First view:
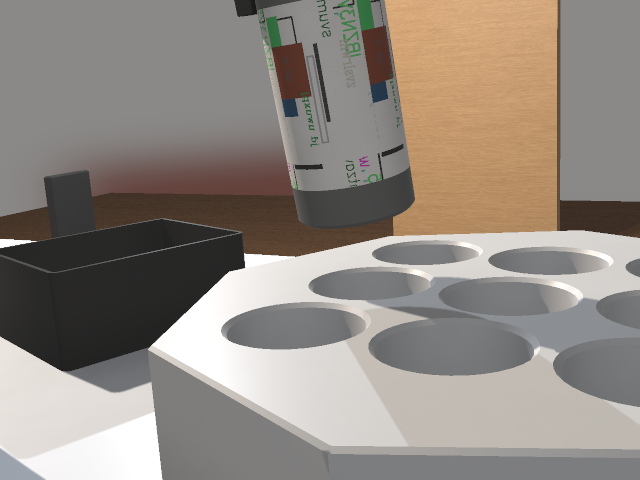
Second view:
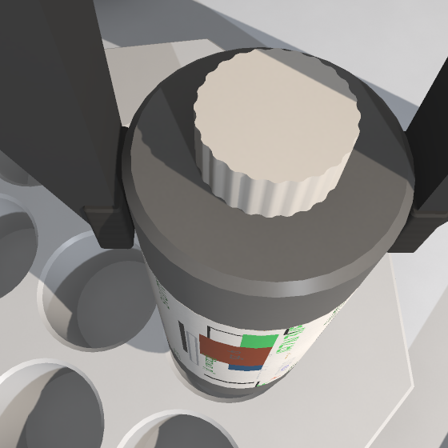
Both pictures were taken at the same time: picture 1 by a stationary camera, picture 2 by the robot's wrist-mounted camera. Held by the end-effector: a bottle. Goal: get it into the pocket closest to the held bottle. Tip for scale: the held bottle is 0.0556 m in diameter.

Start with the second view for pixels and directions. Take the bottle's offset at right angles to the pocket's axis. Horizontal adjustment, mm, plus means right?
-5 mm
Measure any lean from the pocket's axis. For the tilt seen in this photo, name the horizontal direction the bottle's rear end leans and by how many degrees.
Right, 6°
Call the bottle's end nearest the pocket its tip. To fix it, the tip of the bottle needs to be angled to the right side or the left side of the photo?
It needs to be angled to the right side.
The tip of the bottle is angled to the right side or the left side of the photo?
It is angled to the left side.
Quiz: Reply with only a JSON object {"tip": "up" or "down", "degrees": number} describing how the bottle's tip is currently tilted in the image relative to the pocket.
{"tip": "down", "degrees": 6}
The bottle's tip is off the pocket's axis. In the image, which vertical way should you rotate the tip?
Up
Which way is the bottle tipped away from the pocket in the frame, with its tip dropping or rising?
dropping
